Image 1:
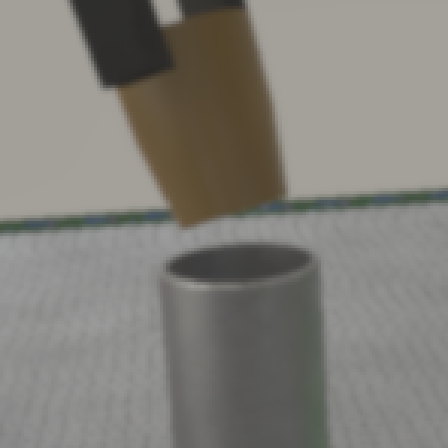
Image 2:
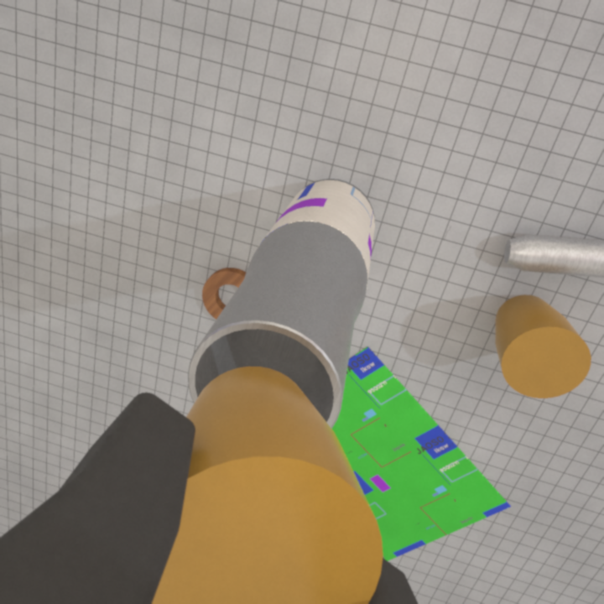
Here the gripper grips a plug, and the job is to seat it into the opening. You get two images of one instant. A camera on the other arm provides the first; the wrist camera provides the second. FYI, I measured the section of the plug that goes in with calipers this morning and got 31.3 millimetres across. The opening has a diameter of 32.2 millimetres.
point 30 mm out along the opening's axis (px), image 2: (223,490)

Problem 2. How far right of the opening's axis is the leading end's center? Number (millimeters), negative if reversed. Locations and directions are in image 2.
0.1

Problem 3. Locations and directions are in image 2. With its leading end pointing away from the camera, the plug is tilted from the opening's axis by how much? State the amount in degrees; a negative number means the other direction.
15

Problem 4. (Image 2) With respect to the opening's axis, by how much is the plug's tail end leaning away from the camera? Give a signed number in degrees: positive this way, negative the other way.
-15
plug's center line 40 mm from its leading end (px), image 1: (177,36)
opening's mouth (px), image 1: (239,262)
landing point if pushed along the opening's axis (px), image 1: (238,262)
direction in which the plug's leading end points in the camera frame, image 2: [-0.11, -0.25, 0.96]
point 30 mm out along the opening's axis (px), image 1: (229,126)

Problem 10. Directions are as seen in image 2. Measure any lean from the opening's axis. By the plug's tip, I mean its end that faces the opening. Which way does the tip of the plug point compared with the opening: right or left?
Left
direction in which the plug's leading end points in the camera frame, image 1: [0.30, 0.95, 0.06]
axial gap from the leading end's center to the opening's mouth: 11.0 mm
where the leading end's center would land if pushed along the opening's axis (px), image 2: (263,391)
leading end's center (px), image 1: (234,213)
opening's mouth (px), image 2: (262,392)
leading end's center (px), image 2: (251,421)

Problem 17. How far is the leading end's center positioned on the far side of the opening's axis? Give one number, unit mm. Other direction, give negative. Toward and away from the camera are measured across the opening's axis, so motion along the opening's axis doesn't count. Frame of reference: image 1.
0.1

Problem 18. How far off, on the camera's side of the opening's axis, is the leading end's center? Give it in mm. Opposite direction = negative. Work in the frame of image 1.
-0.1
